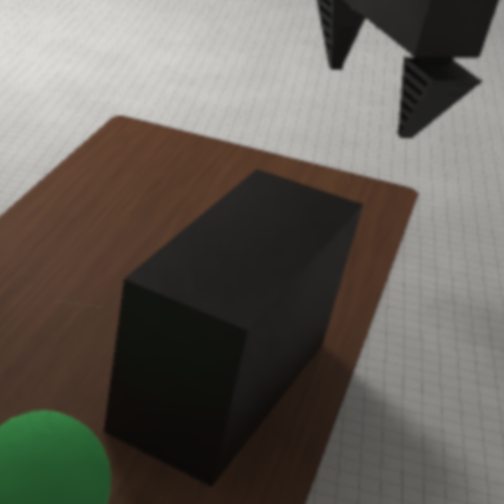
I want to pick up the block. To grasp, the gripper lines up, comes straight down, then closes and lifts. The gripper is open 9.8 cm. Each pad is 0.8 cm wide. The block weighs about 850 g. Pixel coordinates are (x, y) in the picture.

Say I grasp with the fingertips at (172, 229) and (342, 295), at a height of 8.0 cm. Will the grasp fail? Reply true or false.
false
